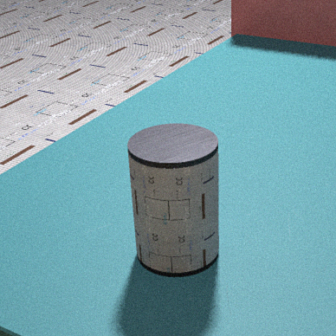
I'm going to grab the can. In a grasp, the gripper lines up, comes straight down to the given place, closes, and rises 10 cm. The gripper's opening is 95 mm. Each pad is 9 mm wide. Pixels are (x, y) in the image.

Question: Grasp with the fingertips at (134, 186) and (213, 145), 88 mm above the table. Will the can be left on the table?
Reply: No
